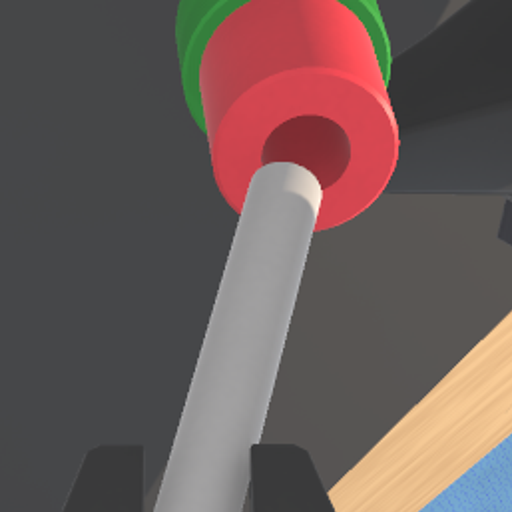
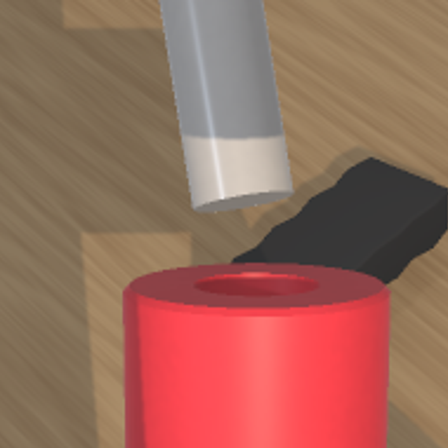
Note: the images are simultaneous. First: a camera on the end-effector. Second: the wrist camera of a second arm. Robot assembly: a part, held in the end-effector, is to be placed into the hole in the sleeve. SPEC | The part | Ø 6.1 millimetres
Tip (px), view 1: [285, 191]
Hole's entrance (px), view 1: [306, 155]
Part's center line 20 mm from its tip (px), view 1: [240, 356]
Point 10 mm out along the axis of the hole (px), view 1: [320, 219]
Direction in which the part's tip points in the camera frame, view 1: [0.22, -0.76, 0.62]
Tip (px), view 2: [243, 201]
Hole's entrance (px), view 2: [256, 284]
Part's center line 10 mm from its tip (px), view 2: [216, 34]
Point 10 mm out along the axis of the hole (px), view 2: [257, 113]
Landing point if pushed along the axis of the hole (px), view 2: [243, 278]
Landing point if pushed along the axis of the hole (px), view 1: [279, 162]
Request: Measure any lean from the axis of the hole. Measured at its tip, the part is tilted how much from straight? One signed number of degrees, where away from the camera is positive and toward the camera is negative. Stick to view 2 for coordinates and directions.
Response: -15°
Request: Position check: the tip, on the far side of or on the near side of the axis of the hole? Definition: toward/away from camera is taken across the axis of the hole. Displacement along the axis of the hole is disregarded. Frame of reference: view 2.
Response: Far side
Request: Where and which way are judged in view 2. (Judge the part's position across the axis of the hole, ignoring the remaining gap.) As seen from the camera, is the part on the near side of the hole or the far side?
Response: far
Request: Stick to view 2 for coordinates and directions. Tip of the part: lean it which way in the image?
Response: Left
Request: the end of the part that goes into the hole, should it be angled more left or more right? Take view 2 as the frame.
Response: left
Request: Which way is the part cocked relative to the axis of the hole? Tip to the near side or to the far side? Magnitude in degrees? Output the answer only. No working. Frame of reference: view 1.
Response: 4° to the near side
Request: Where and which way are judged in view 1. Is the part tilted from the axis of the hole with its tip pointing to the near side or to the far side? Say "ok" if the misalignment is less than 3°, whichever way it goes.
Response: Near side
